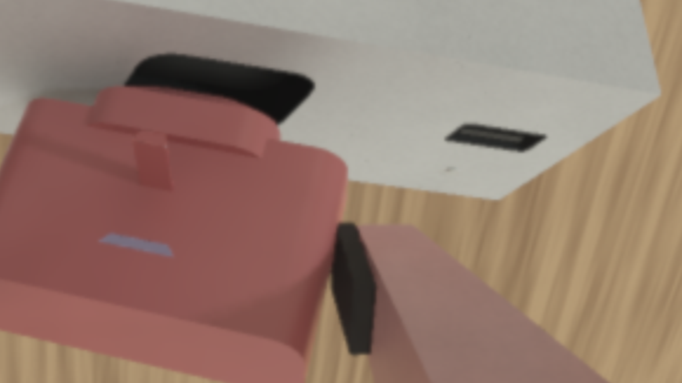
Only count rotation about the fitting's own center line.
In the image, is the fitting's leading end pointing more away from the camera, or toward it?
away
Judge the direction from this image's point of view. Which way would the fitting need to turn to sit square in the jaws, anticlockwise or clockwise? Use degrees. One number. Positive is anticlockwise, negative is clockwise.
-6.0
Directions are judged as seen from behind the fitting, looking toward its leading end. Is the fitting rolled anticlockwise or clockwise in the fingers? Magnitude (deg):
6.0° anticlockwise
